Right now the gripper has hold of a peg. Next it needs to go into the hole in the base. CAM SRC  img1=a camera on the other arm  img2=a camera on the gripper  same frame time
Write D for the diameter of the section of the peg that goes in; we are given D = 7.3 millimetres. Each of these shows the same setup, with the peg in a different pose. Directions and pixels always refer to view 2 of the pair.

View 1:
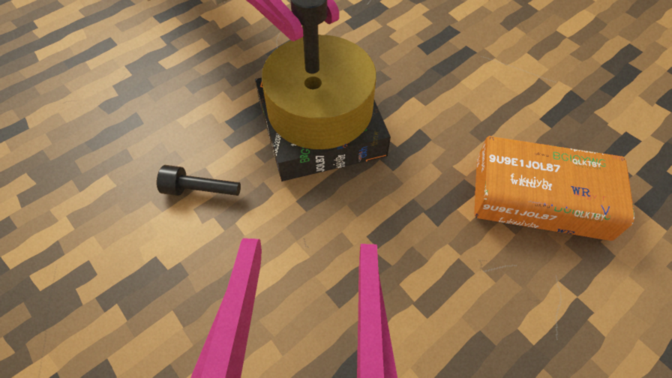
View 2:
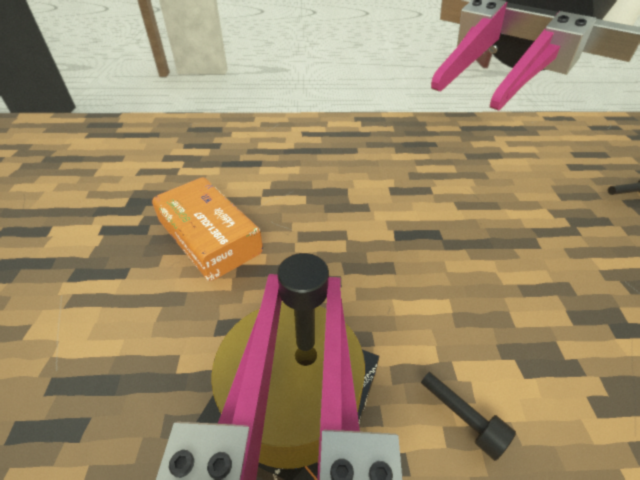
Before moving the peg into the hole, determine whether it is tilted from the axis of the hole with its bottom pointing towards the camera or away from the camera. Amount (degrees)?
0°
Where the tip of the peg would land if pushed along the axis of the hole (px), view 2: x=306, y=355
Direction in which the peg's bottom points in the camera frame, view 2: [-0.02, 0.72, 0.70]

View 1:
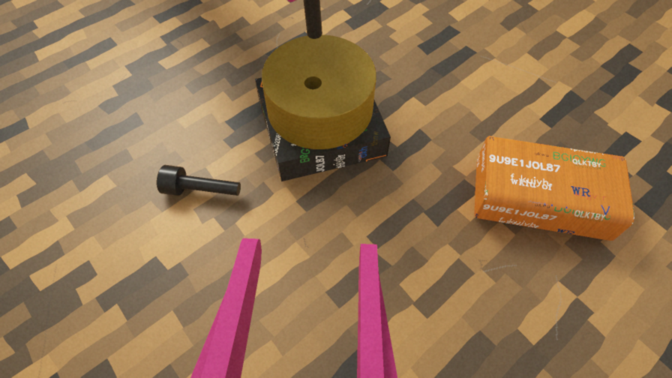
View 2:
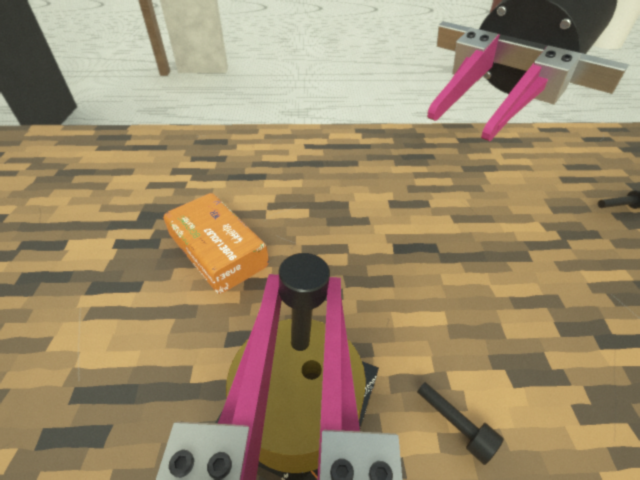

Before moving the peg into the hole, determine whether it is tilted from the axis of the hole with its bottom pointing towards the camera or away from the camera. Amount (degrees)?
Towards, 1°
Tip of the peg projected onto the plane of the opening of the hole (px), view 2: x=302, y=375
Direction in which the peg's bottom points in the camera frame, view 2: [-0.08, 0.72, 0.69]
